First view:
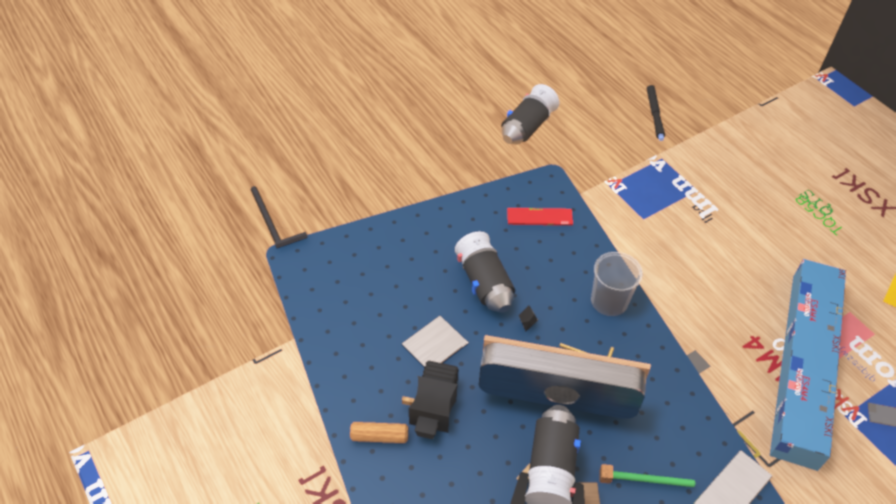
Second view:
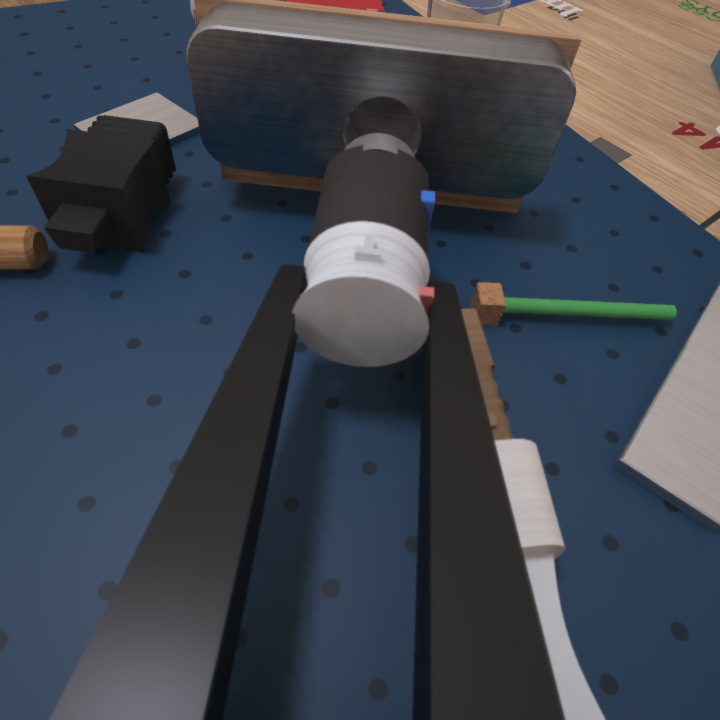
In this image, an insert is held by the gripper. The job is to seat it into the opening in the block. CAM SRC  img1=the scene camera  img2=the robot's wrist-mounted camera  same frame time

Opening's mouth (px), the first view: [561, 394]
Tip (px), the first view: [560, 408]
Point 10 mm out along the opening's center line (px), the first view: [560, 406]
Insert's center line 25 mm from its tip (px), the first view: [556, 438]
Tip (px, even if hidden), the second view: [379, 154]
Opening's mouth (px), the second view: [382, 135]
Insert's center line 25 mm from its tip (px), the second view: [374, 201]
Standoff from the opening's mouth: 11.9 mm
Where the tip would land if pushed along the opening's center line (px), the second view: [382, 135]
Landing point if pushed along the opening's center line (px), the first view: [561, 394]
